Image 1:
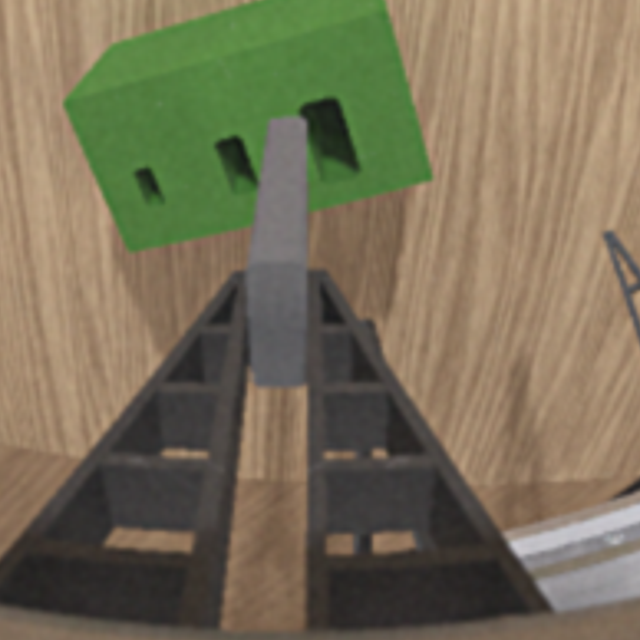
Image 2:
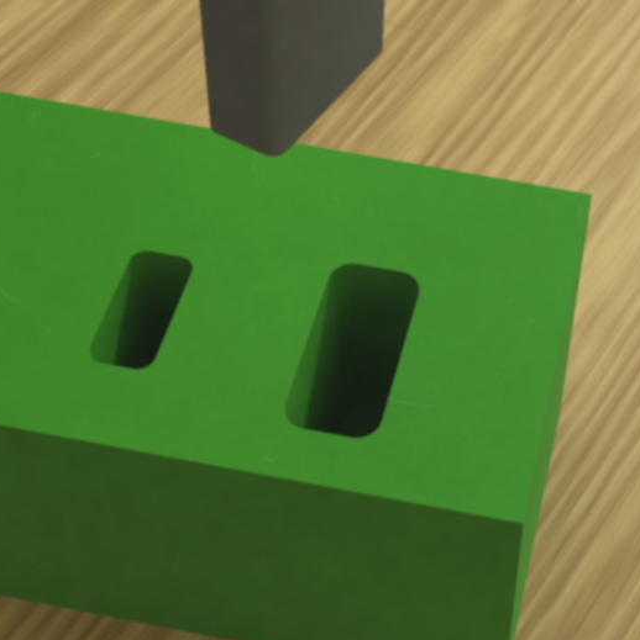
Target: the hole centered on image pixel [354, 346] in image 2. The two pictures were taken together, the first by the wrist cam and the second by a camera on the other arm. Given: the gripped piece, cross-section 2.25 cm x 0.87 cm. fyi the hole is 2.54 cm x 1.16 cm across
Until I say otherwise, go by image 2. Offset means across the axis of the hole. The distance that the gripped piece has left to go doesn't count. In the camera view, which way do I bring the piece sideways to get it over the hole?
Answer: To the right
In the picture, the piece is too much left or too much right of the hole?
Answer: Too much left
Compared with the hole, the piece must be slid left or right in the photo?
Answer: Right
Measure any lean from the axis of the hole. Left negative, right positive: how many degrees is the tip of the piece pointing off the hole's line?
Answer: -4.8°
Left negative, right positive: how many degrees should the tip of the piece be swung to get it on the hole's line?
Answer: 4.8°
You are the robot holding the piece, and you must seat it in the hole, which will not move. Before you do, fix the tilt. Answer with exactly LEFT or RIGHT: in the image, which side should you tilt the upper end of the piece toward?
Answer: LEFT
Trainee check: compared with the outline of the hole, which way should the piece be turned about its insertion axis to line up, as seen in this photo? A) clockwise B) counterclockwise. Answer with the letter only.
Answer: B
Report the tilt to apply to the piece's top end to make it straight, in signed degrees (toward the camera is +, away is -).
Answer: +3.8°
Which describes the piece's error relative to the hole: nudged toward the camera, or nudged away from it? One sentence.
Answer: It's nudged away from the camera.
